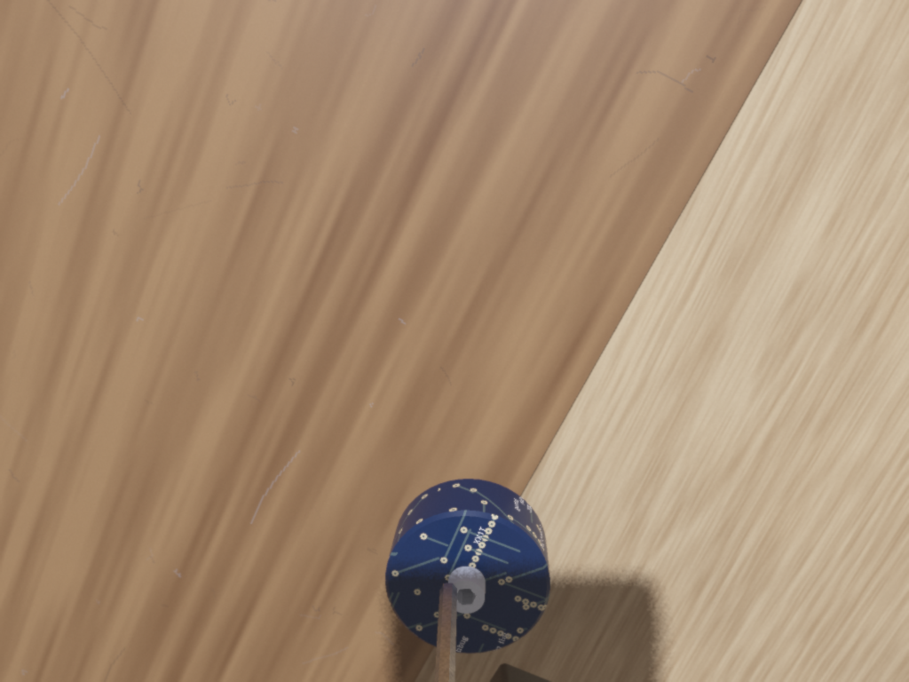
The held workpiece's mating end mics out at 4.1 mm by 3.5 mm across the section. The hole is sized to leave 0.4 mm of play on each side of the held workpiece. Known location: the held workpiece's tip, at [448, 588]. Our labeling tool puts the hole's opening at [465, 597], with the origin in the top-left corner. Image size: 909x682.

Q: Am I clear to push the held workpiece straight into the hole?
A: Not yet. Tilt the held workpiece's rear end 3 degrees left and 3 degrees closer to the camera, pivoting on its leading end. Twist it 4 degrees counterclockwise, as seen from its rear end. Move the held workpiece 4 mm right and 3 mm farther from the camera. Then push it straight in.
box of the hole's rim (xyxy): [455, 589, 475, 605]
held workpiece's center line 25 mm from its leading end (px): [445, 668]
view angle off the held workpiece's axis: 38 degrees
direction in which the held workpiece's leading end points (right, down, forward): [0.01, -0.34, 0.94]
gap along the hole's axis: 2 mm
